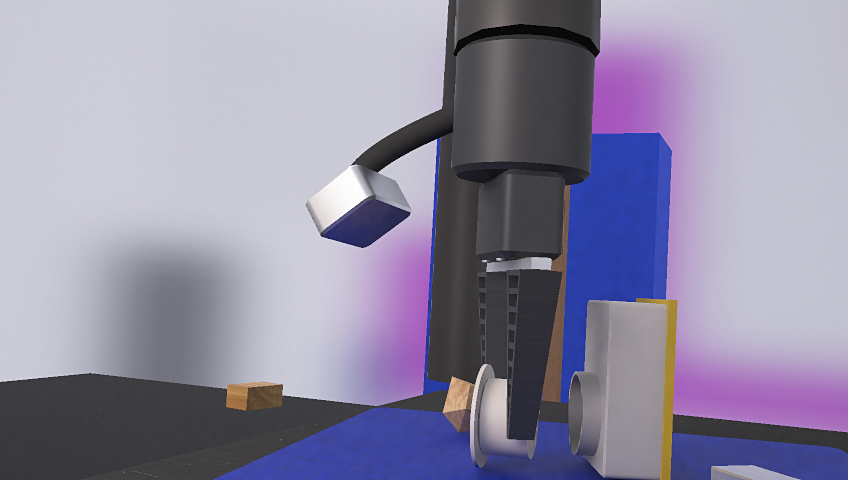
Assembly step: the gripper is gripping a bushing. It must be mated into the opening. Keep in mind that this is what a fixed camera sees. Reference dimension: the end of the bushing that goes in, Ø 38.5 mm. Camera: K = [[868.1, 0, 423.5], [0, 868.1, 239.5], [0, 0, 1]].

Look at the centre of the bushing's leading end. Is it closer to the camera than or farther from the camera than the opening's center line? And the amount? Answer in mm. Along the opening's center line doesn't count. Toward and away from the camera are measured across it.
Hard to tell from this view: probably between 17 mm closer and 4 mm closer. I'd look again from closer, or from another side.
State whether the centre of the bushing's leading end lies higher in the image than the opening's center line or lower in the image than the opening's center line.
Lower
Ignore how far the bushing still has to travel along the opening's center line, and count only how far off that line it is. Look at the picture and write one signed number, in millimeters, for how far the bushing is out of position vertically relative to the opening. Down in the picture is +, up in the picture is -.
+5 mm
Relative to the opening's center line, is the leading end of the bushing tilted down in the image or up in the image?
Down
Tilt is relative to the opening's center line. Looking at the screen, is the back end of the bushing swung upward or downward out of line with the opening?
upward
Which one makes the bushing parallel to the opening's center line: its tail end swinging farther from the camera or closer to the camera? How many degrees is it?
16° closer
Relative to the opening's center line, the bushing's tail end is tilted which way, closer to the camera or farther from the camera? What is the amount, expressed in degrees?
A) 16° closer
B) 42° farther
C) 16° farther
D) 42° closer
C
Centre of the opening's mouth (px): (574, 412)
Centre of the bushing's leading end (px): (533, 420)
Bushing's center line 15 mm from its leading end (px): (503, 417)
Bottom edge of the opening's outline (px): (574, 451)
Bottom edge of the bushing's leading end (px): (530, 459)
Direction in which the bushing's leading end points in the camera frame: [0.96, 0.04, -0.28]
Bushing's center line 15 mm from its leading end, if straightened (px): (503, 418)
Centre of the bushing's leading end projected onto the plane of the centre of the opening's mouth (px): (579, 422)
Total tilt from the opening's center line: 16°
